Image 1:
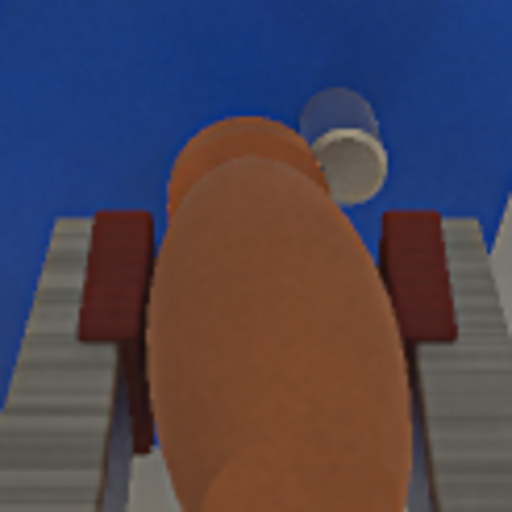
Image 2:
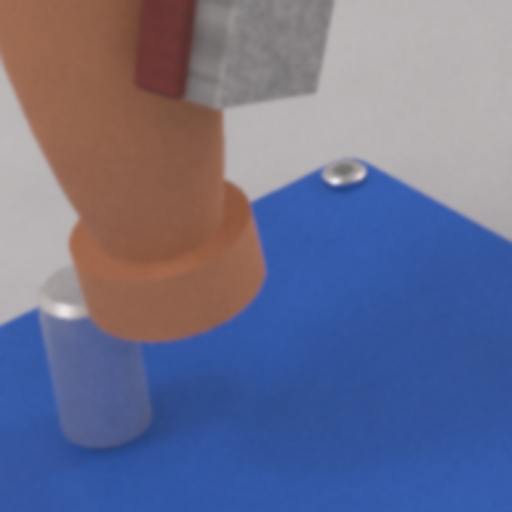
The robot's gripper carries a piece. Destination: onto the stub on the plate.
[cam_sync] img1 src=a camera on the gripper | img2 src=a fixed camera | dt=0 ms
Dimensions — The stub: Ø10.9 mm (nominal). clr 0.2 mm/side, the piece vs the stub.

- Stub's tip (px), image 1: (346, 170)
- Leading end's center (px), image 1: (247, 192)
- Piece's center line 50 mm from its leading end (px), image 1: (272, 349)
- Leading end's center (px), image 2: (176, 287)
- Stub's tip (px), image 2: (81, 283)
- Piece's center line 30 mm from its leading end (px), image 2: (112, 55)
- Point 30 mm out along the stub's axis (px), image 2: (39, 50)
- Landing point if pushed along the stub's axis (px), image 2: (179, 306)
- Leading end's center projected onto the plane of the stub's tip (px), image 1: (247, 185)
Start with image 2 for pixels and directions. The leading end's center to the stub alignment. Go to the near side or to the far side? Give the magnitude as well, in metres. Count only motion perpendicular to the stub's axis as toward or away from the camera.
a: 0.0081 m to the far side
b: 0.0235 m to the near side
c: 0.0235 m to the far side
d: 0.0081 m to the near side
a
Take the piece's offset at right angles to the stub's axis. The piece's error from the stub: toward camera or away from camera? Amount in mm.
Toward camera, 8.1 mm.
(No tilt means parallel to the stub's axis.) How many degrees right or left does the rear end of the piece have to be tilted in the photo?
5° right.
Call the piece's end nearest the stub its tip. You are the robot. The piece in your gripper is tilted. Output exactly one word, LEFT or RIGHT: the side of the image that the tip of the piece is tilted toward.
RIGHT
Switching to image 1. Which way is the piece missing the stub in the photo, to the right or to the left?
It's missing it to the left.
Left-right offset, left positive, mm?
13.1 mm
